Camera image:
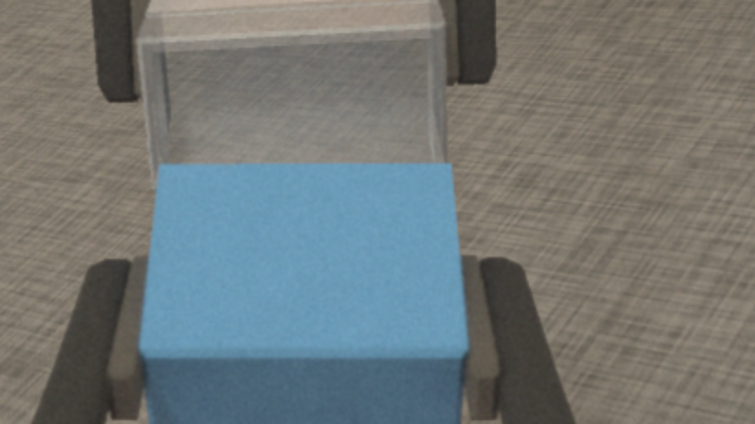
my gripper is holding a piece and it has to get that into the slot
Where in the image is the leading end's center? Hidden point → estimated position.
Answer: (305, 208)
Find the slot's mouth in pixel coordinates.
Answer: (295, 109)
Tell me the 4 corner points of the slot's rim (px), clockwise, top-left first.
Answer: (151, 52), (431, 38), (434, 165), (164, 179)
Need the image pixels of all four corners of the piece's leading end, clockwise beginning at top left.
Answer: (166, 164), (444, 163), (438, 250), (174, 251)
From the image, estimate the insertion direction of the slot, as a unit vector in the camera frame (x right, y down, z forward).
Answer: [0.01, -0.40, 0.92]
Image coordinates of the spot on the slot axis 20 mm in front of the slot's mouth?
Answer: (292, 187)
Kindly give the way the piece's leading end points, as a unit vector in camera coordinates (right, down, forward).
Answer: [0.01, -0.71, 0.71]
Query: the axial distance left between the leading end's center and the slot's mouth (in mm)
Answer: 13 mm
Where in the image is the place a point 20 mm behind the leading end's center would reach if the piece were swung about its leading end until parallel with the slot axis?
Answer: (304, 308)
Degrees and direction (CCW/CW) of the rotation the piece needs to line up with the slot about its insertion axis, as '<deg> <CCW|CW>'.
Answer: 2.7 CCW
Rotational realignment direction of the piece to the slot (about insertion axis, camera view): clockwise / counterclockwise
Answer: counterclockwise
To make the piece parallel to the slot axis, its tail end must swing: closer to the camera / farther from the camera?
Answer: Closer
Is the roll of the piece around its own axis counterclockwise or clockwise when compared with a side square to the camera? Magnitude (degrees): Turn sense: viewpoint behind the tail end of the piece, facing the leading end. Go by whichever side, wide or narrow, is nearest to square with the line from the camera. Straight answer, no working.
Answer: Counterclockwise, 0.8°
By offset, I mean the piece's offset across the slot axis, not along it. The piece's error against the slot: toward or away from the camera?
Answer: Away
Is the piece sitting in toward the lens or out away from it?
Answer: out
